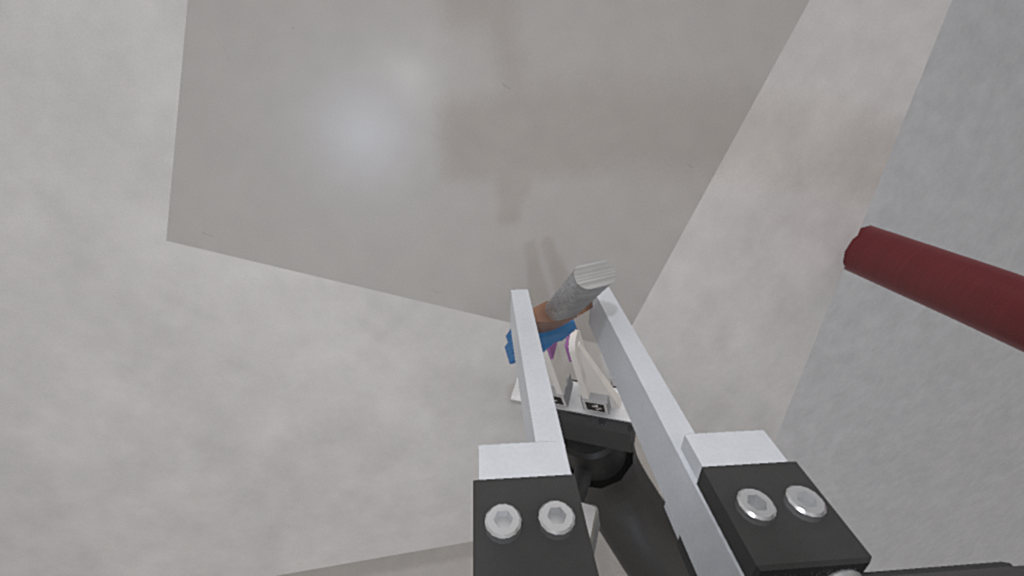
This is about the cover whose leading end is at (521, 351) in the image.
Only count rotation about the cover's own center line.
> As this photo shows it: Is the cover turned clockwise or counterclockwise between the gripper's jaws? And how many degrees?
14° counterclockwise
